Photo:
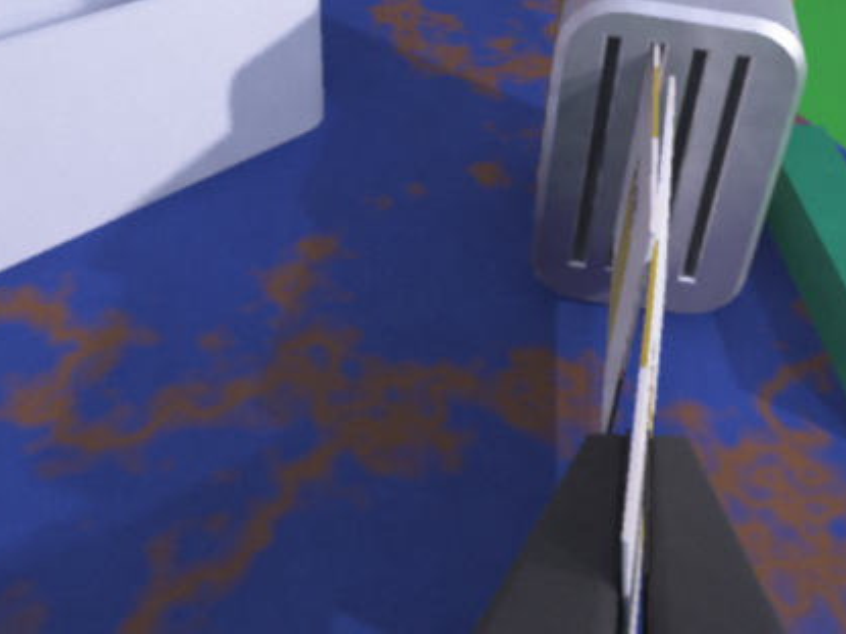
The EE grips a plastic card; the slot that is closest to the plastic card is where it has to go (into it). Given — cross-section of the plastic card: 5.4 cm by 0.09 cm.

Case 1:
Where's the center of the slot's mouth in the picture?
(673, 172)

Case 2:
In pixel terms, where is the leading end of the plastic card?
(667, 187)

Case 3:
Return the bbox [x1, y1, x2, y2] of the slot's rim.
[644, 50, 708, 275]

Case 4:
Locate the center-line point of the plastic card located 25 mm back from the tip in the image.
(658, 283)

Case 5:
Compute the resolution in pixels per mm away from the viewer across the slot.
4.0

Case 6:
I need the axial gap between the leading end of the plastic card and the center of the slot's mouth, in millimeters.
4.7

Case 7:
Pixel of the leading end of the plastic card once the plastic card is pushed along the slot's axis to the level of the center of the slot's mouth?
(667, 172)

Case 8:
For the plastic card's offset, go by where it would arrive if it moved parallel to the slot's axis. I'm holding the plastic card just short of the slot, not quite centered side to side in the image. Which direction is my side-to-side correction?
Rightward.

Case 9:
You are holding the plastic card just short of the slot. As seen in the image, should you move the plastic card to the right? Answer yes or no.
Yes

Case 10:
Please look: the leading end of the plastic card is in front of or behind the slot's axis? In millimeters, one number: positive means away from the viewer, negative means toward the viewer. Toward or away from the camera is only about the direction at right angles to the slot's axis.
0.1

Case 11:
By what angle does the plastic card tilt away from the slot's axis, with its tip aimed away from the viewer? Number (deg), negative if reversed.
-5.3

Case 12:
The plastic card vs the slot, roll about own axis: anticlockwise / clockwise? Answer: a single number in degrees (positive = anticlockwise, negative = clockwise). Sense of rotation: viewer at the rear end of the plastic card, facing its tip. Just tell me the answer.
8.0

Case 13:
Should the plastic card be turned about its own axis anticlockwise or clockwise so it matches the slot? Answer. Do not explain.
clockwise
